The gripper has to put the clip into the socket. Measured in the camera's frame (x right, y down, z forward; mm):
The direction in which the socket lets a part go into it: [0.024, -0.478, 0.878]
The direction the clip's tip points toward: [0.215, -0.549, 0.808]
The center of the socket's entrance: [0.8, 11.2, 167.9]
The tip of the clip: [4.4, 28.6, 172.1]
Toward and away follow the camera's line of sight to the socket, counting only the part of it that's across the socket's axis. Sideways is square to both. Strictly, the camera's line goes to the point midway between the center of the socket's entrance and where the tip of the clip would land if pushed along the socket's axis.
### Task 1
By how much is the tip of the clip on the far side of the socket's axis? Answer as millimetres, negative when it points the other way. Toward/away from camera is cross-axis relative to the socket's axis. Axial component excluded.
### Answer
17.3

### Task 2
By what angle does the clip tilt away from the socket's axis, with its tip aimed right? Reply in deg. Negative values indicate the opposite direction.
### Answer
11

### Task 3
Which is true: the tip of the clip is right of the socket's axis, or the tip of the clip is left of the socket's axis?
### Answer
Right

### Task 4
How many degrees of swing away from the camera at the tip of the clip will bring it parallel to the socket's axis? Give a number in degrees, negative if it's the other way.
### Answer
6
